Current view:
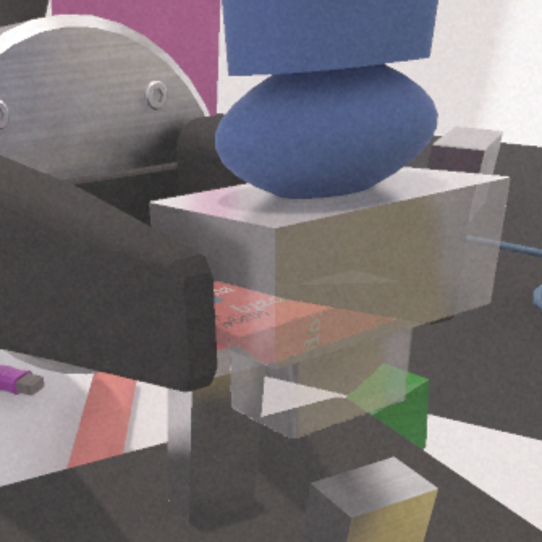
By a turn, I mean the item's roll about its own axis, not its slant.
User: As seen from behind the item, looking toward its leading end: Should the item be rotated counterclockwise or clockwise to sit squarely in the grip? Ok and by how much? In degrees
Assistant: clockwise, 3°
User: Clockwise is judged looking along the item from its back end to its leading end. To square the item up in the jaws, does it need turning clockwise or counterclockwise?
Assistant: clockwise
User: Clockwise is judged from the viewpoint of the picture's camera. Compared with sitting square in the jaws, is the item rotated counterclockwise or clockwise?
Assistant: counterclockwise
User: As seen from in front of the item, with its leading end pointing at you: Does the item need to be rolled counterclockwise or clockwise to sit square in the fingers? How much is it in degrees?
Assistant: counterclockwise, 3°
